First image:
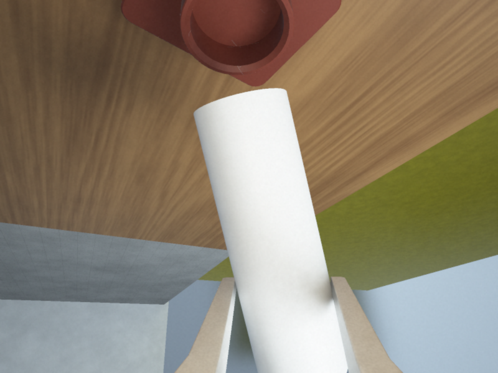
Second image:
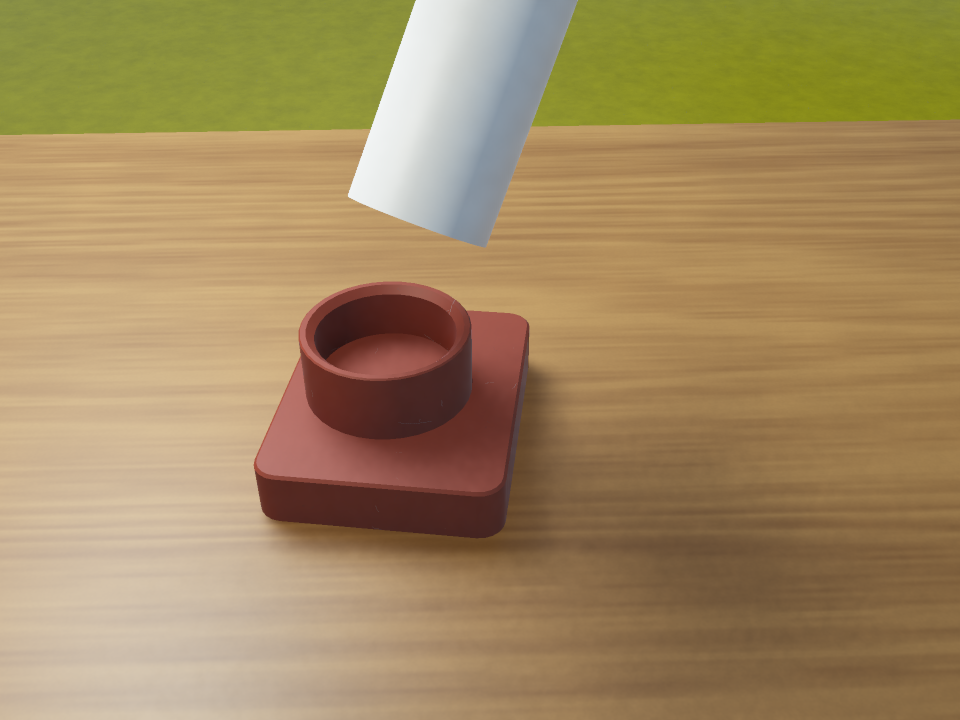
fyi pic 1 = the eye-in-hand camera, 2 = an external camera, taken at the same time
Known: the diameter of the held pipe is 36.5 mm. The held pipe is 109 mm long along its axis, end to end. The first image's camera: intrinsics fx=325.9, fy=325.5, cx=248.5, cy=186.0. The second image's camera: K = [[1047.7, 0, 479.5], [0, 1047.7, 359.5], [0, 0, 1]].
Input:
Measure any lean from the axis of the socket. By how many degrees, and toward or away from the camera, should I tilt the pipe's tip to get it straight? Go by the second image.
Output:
26 degrees, away from the camera.

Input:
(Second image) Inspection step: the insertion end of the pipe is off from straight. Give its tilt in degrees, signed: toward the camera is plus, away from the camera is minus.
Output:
26°

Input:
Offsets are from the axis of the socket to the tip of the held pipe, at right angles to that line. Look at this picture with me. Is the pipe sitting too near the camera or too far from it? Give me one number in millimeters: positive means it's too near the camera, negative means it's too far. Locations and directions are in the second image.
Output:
-5 mm

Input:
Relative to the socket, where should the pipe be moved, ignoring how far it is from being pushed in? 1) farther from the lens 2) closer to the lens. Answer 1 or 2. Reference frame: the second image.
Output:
2

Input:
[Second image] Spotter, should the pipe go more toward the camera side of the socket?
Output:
Yes

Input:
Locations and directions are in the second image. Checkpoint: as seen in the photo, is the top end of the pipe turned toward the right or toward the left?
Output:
right

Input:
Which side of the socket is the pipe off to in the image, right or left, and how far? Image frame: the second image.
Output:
Right, 10 mm

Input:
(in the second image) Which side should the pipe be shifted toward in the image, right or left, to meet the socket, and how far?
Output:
Left, 10 mm
